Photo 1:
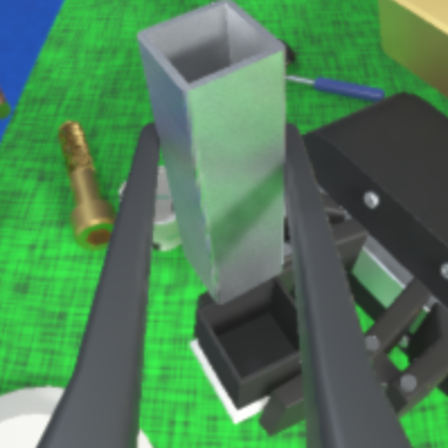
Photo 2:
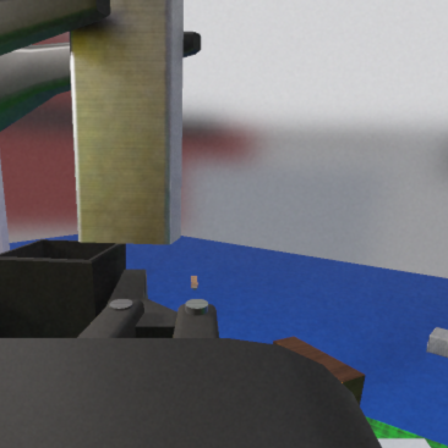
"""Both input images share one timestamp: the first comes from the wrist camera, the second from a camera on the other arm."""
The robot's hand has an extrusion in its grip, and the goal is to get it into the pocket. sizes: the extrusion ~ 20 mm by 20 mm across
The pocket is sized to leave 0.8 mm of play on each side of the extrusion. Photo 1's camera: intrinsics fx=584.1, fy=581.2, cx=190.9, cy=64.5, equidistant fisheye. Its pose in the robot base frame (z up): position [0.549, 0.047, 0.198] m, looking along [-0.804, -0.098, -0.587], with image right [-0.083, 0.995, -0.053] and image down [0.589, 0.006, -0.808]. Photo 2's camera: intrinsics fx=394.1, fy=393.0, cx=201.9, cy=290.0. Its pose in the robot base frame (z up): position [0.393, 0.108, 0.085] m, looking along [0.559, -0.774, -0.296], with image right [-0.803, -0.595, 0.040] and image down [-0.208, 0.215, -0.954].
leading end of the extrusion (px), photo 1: (232, 261)
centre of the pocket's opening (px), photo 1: (259, 326)
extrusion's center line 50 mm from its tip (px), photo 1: (218, 131)
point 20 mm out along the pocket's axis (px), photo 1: (263, 286)
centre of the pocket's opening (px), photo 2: (62, 248)
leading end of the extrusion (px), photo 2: (134, 238)
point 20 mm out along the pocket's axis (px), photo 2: (54, 164)
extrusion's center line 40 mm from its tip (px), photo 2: (131, 50)
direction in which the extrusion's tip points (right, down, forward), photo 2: [-0.02, 0.97, 0.22]
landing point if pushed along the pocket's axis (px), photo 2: (134, 253)
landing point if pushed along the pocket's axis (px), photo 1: (232, 267)

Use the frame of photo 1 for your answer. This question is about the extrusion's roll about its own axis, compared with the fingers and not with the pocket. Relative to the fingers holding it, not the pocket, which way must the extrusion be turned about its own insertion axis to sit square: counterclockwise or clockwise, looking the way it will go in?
Clockwise

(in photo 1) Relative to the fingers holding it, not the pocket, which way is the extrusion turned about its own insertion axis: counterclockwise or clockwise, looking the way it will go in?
Counterclockwise

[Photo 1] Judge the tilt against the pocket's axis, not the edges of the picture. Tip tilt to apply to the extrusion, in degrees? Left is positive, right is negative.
+4°

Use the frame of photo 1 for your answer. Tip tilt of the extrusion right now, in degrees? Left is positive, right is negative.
-4°

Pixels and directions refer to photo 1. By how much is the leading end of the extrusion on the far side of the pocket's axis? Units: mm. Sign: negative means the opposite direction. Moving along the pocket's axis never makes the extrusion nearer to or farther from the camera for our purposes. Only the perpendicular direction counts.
+17

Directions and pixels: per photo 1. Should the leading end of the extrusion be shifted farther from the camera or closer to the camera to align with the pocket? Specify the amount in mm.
closer, 17 mm

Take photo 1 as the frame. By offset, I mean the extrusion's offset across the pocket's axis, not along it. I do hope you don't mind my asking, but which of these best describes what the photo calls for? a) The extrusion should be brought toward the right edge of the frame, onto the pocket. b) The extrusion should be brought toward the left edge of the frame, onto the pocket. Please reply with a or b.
a

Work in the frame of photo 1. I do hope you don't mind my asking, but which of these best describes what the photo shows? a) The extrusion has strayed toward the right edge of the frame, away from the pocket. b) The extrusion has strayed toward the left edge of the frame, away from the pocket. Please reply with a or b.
b

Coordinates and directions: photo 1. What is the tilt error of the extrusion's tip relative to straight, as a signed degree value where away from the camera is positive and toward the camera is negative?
+2°

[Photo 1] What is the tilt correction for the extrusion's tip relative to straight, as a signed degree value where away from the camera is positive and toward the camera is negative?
-2°

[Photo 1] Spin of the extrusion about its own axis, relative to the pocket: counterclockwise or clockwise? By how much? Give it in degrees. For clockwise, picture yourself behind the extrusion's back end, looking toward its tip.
counterclockwise, 2°

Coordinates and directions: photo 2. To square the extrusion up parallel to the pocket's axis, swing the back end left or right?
left

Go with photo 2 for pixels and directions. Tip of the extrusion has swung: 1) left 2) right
1

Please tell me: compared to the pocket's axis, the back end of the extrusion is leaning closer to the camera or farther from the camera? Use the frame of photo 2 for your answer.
farther

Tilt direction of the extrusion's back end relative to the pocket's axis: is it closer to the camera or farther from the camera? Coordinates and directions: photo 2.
farther
